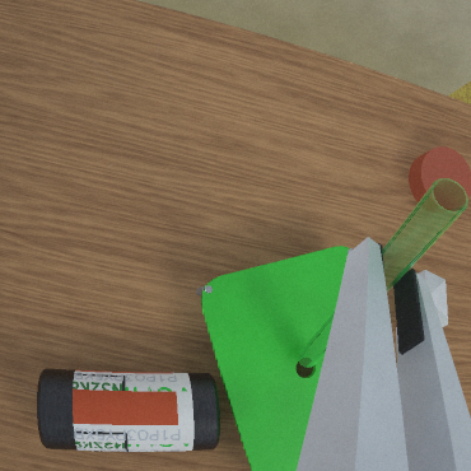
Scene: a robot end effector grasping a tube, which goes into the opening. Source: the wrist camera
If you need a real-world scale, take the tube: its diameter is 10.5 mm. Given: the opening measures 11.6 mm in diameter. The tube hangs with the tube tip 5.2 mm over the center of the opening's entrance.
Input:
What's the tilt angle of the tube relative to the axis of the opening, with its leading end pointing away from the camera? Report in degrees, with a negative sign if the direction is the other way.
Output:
+12

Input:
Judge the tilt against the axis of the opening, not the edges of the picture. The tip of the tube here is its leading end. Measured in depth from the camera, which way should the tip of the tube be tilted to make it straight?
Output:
Toward the camera
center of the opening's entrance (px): [306, 367]
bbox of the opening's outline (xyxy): [296, 357, 315, 378]
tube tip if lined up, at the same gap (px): [309, 368]
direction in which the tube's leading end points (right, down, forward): [-0.25, 0.52, 0.81]

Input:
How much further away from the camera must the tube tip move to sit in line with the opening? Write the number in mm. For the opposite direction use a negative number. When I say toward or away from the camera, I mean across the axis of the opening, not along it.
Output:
+2.5

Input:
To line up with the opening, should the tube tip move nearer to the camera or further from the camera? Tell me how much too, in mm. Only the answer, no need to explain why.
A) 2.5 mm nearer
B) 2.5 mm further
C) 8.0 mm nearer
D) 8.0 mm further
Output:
B
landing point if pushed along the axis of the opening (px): [304, 357]

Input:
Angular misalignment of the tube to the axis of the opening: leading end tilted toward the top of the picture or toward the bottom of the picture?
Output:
down

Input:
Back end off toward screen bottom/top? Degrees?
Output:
Toward screen top, 16°
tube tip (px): [307, 358]
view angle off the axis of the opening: 21°
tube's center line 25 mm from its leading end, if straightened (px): [325, 361]
